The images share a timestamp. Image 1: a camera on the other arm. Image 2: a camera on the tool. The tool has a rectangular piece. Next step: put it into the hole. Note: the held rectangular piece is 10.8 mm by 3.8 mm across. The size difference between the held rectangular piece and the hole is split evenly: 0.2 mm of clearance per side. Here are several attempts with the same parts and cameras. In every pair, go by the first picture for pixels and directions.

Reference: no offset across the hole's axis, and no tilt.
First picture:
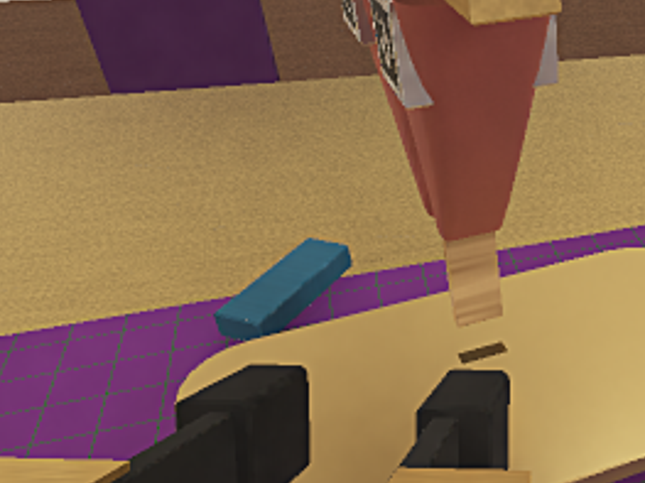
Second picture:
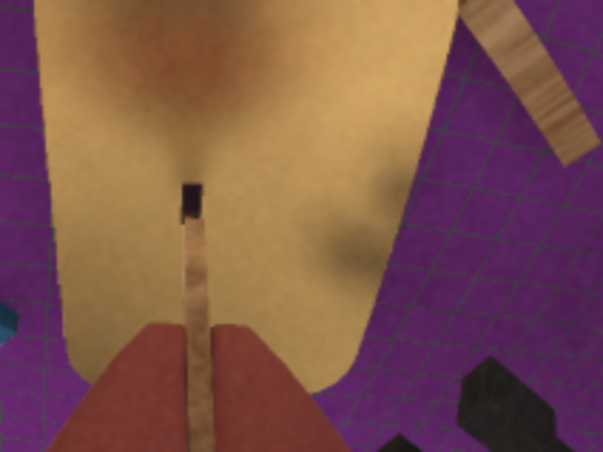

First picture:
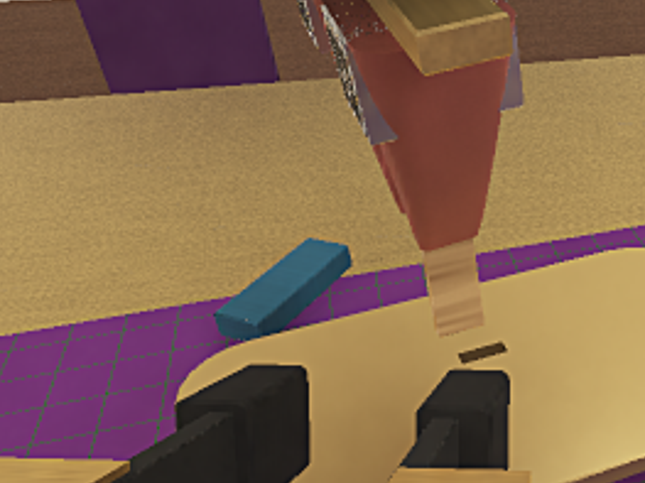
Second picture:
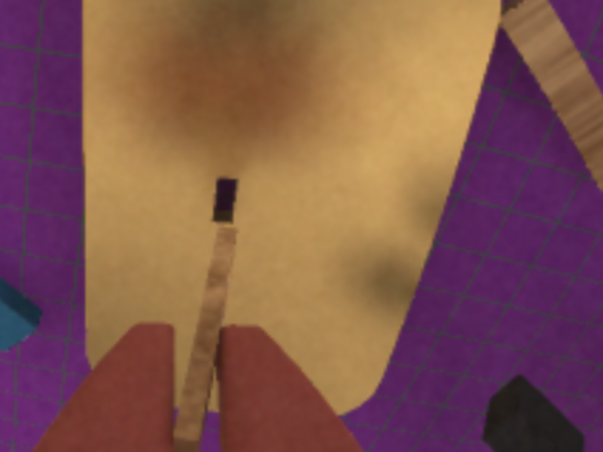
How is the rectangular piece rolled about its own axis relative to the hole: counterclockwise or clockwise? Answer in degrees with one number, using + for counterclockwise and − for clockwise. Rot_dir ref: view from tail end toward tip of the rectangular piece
1
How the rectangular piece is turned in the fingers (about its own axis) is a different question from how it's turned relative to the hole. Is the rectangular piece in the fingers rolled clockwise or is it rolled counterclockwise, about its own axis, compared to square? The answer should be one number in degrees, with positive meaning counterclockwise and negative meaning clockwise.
0
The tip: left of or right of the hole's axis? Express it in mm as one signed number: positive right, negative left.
-4.4
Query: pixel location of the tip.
x=460, y=327
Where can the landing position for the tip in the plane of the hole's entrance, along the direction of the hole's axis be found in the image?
x=464, y=359

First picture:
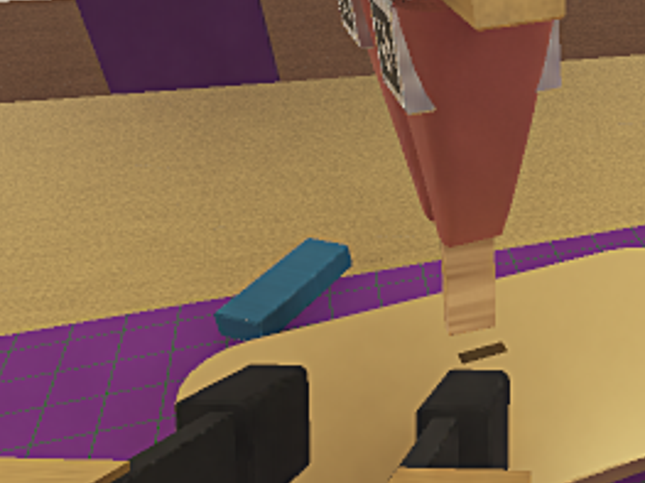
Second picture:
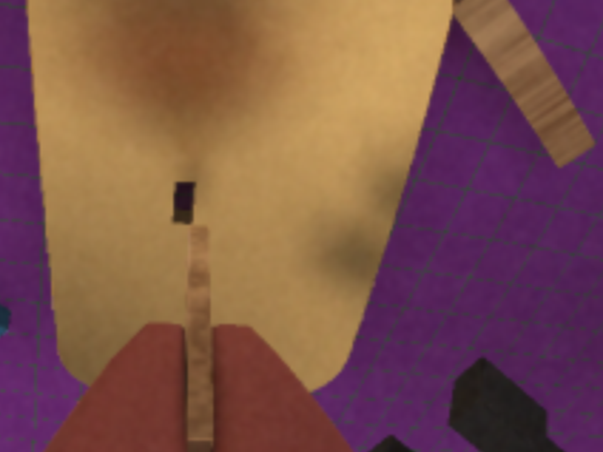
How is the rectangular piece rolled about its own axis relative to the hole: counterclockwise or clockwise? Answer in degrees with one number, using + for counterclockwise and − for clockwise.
1
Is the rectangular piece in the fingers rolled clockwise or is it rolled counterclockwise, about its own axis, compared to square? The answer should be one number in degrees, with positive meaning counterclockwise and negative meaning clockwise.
0
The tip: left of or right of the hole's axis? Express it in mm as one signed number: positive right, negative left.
-2.2
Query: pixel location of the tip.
x=470, y=327
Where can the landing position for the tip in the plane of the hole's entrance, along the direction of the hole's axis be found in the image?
x=474, y=362
